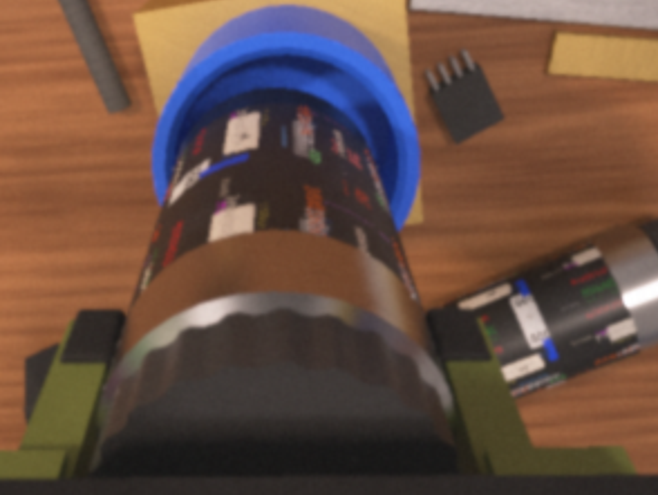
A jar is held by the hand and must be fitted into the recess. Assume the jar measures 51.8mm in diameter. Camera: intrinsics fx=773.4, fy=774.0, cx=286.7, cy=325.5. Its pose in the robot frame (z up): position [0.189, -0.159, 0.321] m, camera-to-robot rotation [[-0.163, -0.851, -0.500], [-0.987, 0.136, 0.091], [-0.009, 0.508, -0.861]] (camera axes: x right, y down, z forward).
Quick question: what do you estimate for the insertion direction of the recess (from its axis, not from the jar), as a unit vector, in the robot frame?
[0.00, 0.00, -1.00]
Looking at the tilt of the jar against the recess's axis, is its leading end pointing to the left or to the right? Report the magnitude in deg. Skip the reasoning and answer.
1° left
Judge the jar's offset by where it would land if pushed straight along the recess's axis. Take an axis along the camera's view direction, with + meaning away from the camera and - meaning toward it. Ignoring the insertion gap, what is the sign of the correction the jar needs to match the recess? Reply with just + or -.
-
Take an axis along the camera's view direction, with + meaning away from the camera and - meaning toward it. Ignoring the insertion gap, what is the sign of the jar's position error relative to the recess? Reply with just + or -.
+
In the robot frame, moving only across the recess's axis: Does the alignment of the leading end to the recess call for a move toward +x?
yes
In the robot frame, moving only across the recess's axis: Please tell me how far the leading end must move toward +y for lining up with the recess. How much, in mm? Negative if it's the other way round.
-3.1
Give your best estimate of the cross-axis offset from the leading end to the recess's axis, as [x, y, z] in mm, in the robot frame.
[2.9, -3.1, 0.0]
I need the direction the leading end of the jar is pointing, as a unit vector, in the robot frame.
[0.02, 0.02, -1.00]
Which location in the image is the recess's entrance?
[286, 173]
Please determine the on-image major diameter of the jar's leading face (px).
186
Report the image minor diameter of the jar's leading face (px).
175
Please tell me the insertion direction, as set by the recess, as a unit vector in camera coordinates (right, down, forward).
[0.01, -0.51, 0.86]
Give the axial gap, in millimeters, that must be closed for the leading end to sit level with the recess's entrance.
0.9 mm
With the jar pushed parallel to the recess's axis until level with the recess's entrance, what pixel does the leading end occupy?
[275, 186]
